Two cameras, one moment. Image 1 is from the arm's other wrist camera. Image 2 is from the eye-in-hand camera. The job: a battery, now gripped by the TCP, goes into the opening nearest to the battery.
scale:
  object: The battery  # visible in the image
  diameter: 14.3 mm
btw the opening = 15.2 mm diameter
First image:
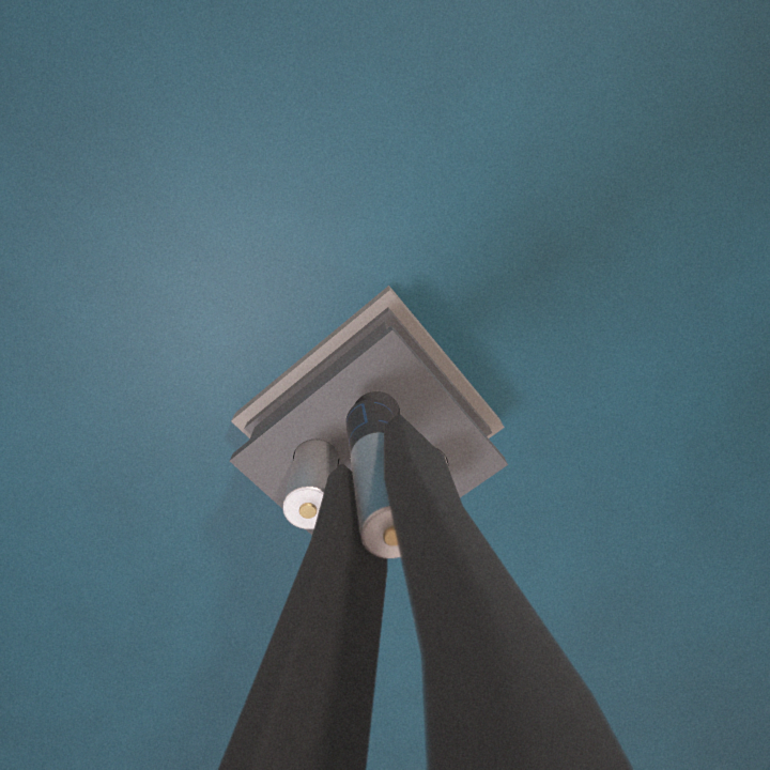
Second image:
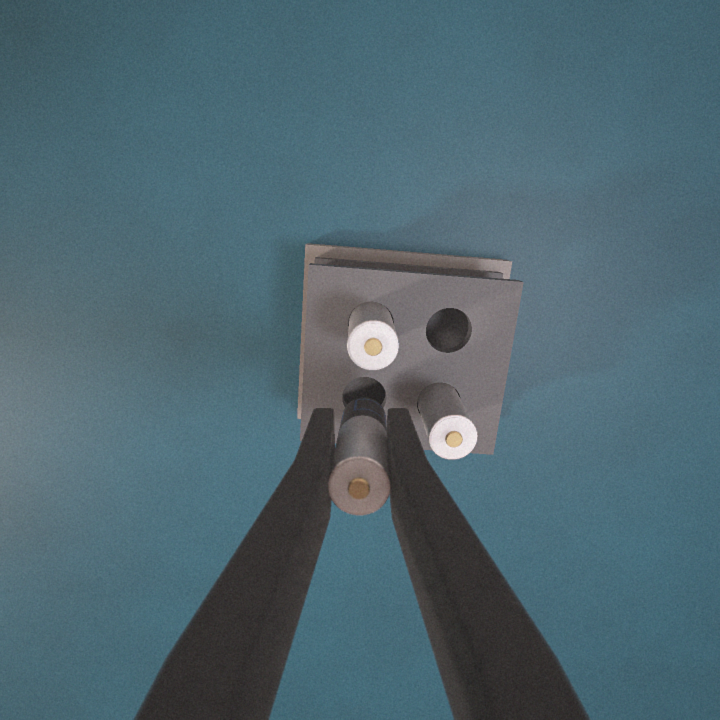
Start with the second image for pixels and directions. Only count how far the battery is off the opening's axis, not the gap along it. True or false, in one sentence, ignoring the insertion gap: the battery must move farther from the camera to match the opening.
False, it must not move farther from the camera.
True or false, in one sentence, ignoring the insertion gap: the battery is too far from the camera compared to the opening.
True, it is too far from the camera.
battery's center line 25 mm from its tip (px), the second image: (362, 446)
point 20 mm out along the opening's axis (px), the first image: (378, 444)
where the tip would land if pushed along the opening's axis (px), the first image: (369, 406)
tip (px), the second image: (364, 418)
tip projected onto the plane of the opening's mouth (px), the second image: (363, 406)
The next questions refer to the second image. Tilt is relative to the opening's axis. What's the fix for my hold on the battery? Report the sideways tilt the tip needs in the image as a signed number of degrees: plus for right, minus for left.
-2°
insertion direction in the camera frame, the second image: [0.00, -0.29, 0.96]
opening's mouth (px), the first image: (376, 413)
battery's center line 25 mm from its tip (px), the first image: (379, 467)
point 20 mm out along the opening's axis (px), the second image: (365, 421)
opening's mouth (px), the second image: (364, 397)
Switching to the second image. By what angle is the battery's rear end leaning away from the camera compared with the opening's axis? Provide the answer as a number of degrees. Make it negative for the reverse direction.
-6
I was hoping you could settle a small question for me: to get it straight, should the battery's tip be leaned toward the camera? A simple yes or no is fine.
Yes
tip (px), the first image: (369, 420)
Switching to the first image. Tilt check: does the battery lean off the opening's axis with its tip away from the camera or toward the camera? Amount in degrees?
toward, 3 degrees
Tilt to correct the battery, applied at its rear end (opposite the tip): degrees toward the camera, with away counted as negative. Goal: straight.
3°
